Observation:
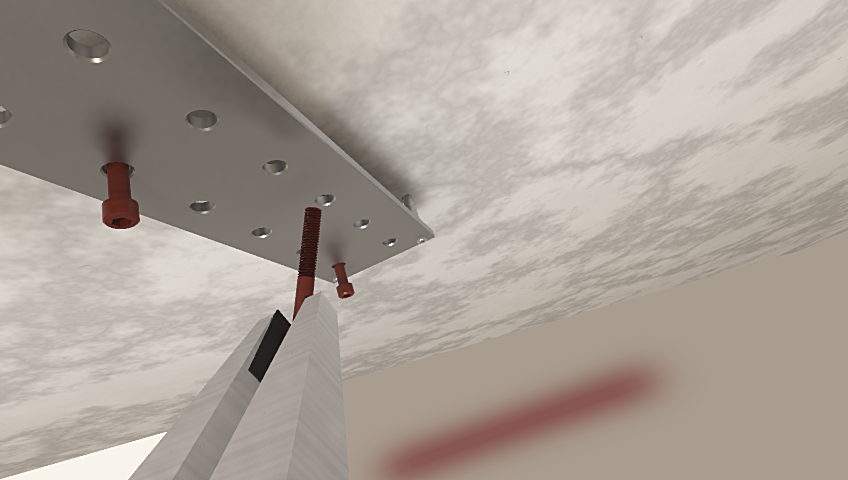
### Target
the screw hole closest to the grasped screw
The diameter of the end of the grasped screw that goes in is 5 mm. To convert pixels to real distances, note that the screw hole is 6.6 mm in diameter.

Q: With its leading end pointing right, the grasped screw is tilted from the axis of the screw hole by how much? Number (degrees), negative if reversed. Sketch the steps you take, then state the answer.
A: Leading end at (313, 209)
20 mm back along its center line: (306, 276)
If it were straight, that would be at (329, 270)
The difference has a component of 23.4 px left
At about 3.67 px/mm, that's 23.4 / 3.67 = 6.4 mm
Its tail end leans asin(6.4 / 20) = 19° that way, so its leading end points right
Final answer: 19
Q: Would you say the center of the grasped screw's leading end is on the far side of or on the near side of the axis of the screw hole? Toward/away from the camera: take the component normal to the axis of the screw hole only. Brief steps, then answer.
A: Leading end at (313, 209), screw hole at (275, 167)
Gap along the axis ≈ 15.7 mm
Pushed straight in, it lands at (302, 166)
Its miss has a component of 3.8 px to the far side
Scale that way ≈ 1.95 px/mm
Offset = 3.8 / 1.95 = 1.9 mm
Final answer: far side
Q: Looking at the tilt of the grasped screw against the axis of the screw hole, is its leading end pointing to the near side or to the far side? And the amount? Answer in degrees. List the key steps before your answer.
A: If it were straight, the grasped screw would be seen about 60° from end-on
It's seen about 71° from end-on
Its tail end leans 71 - 60 = 11° to the far side, so its leading end points to the near side
Final answer: 11° to the near side
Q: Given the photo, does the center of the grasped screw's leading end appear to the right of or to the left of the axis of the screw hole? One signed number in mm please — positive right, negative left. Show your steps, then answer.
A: Leading end at (313, 209), screw hole at (275, 167)
Gap along the axis ≈ 15.7 mm
Pushed straight in, it lands at (302, 166)
Its miss has a component of 27.0 px right
Scale that way ≈ 3.39 px/mm
Offset = 27.0 / 3.39 = 8.0 mm
Final answer: 8.0
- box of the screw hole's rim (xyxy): [263, 161, 286, 174]
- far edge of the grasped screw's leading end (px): (314, 212)
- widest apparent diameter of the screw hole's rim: 23 px
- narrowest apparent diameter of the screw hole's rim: 13 px
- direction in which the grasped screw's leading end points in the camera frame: [0.03, -0.96, 0.28]
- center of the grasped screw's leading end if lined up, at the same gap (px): (285, 212)
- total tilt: 21°
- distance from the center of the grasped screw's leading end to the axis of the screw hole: 8.2 mm
